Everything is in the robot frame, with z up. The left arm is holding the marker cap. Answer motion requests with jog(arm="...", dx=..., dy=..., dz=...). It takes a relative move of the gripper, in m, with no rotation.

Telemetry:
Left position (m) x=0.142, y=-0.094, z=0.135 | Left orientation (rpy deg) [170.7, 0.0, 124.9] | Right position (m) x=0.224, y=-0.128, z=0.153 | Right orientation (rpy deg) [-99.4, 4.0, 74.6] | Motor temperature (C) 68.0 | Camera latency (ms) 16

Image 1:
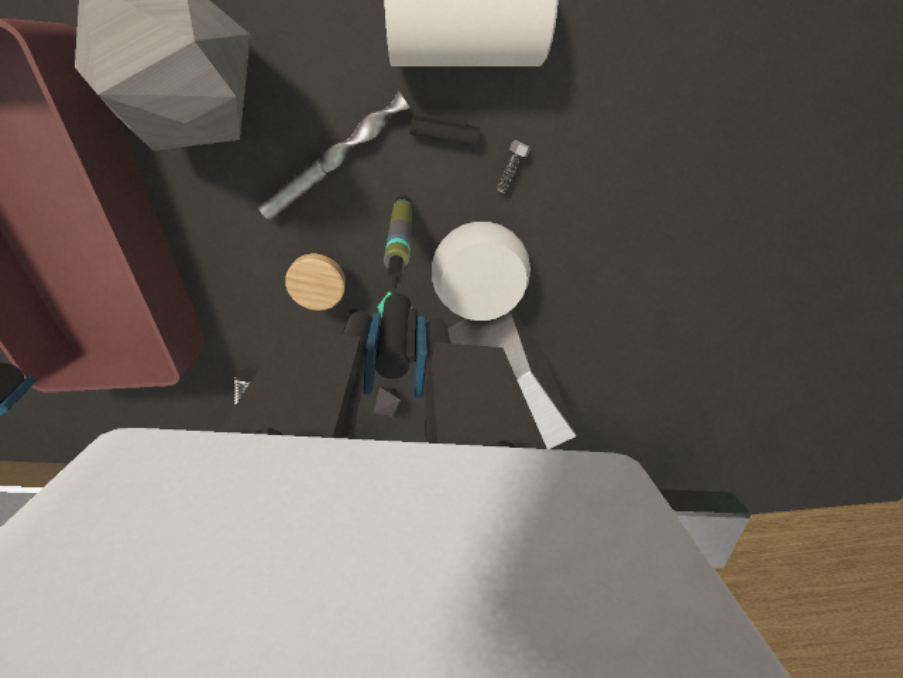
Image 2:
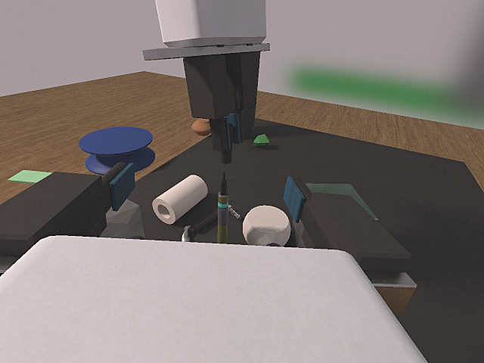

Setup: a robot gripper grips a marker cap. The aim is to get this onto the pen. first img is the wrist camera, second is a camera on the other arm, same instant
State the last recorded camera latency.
16 ms

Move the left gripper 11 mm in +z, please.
jog(arm="left", dx=0.000, dy=0.000, dz=0.011)
